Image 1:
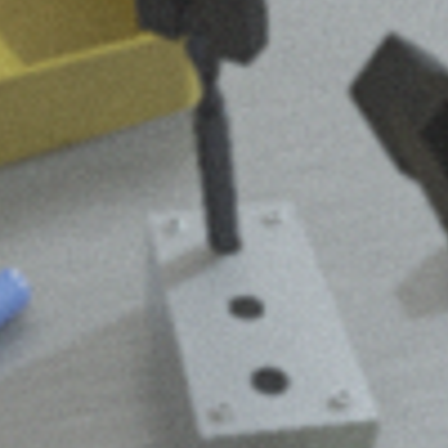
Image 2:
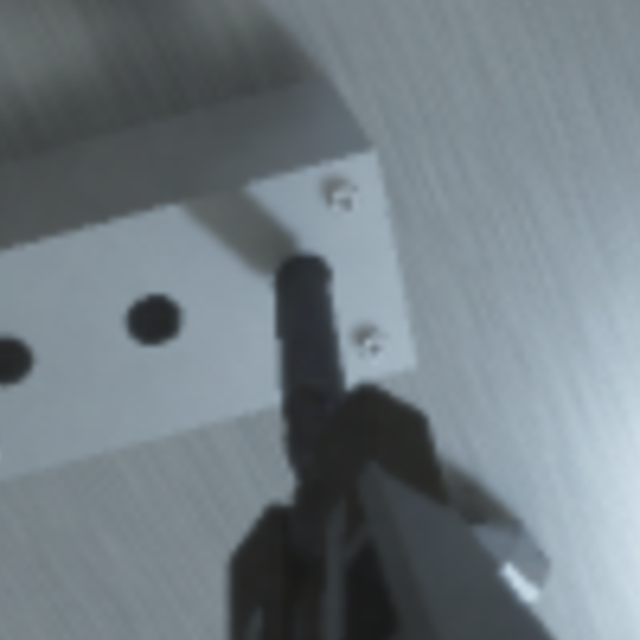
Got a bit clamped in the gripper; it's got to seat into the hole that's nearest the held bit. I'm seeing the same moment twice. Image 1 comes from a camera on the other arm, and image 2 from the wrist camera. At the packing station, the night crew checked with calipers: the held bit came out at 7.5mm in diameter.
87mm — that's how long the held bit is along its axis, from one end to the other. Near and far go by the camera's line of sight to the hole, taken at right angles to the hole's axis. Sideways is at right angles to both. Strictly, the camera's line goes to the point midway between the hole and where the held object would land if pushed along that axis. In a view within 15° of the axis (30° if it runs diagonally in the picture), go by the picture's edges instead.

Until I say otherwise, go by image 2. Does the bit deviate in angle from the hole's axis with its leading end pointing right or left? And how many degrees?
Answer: 6° right

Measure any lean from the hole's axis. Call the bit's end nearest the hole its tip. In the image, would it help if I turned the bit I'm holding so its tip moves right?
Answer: No

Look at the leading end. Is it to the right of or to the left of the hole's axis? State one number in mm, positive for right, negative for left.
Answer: -1

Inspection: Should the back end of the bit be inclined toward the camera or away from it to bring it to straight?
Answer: The back end should be inclined 10° away from the camera.

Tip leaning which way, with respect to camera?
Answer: Away from the camera.
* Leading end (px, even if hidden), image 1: (223, 239)
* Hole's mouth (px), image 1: (225, 243)
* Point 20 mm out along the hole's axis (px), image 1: (231, 171)
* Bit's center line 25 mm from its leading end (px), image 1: (215, 159)
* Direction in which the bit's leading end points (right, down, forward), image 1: [0.15, 0.69, 0.71]
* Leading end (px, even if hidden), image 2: (301, 282)
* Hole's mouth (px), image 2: (304, 279)
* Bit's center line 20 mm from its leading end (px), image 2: (308, 342)
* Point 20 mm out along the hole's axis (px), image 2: (337, 354)
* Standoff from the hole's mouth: 2 mm
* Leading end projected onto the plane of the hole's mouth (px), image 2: (298, 276)
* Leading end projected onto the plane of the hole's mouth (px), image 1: (223, 245)

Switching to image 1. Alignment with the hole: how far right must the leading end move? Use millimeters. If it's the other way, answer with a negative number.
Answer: 1
